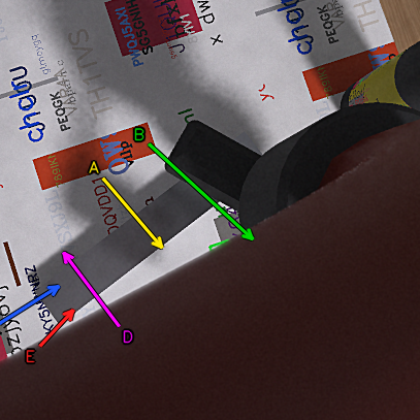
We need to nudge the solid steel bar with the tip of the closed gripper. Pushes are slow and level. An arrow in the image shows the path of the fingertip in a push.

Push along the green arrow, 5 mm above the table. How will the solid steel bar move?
It slides, and turns clockwise by about 35° (seen from above).
